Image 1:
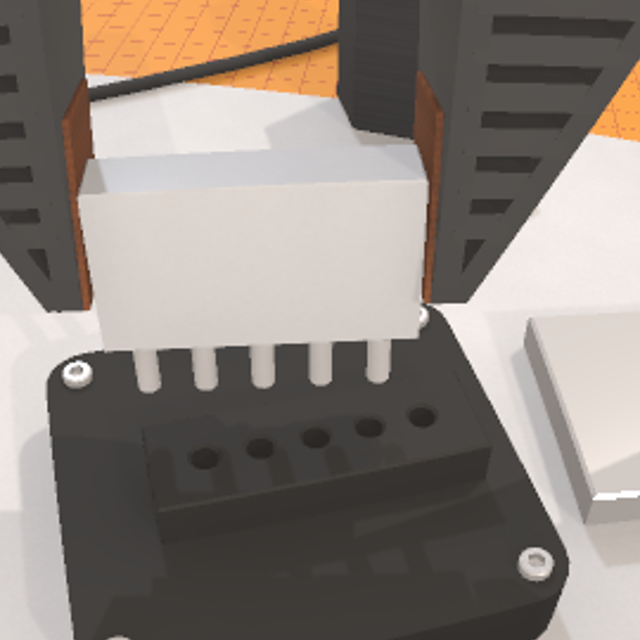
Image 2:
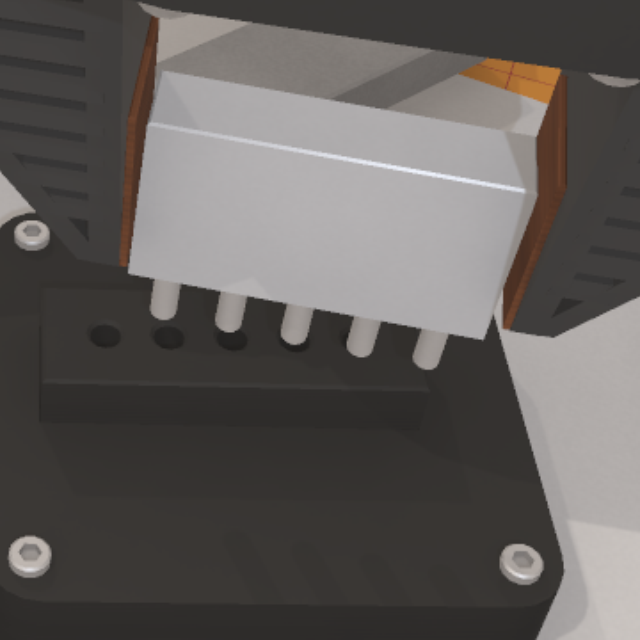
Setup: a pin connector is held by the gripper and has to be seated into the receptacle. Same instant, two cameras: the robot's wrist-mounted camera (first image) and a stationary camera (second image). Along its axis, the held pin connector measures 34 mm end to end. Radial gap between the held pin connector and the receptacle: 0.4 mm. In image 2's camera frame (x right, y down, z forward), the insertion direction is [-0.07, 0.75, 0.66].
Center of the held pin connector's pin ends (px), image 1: (263, 380)
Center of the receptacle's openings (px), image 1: (315, 435)
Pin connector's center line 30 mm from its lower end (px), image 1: (253, 197)
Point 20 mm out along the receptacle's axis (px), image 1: (317, 331)
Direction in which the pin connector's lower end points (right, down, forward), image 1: [0.04, 0.77, 0.64]
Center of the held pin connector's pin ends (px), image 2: (293, 334)
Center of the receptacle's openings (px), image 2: (232, 336)
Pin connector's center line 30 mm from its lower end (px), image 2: (337, 157)
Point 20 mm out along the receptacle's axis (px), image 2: (252, 222)
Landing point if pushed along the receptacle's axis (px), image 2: (285, 372)
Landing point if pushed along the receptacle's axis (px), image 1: (264, 414)
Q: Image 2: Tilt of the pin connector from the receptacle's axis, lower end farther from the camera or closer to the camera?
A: Farther
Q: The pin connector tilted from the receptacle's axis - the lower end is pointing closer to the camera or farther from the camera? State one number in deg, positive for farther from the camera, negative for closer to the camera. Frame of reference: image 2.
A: 3
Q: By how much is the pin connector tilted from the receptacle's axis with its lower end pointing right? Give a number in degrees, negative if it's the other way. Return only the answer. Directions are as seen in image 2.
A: -1
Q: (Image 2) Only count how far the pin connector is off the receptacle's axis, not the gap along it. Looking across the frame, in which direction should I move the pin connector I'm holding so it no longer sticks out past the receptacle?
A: To the left.
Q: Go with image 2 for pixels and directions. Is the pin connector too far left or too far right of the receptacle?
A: right
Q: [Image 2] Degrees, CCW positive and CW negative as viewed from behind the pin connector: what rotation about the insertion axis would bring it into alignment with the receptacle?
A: 12°
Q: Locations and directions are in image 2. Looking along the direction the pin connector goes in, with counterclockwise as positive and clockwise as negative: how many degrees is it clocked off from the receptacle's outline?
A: -12°
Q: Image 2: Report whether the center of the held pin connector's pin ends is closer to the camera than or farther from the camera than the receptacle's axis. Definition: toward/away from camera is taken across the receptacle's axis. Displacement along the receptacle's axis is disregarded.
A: Closer
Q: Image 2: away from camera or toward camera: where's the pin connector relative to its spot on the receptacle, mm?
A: toward camera, 4 mm
